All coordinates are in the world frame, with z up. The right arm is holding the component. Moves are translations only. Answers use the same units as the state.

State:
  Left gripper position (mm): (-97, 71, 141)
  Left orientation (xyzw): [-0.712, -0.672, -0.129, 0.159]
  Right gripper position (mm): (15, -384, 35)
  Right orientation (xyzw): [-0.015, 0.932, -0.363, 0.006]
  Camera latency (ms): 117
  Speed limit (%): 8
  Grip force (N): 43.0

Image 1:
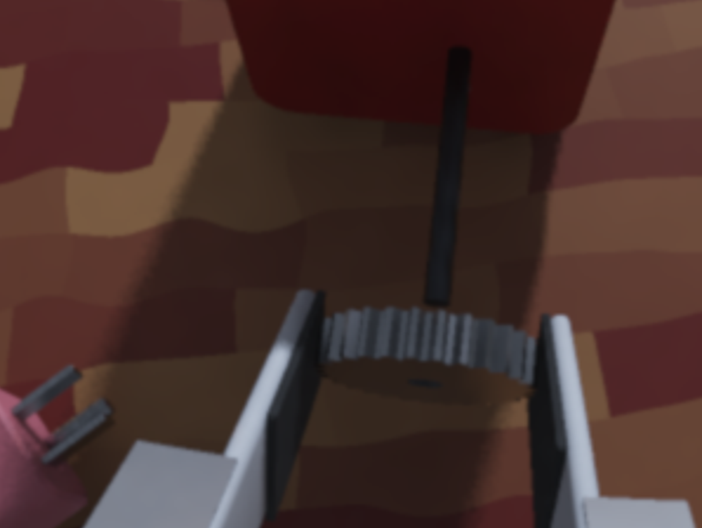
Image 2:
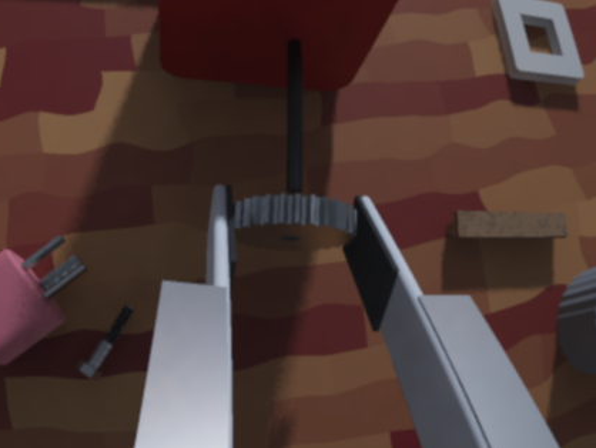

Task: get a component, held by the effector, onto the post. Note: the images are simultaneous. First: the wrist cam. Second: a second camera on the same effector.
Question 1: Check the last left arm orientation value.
[-0.712, -0.672, -0.129, 0.159]
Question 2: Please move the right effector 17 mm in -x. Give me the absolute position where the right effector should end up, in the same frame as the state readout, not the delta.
(-2, -384, 35)
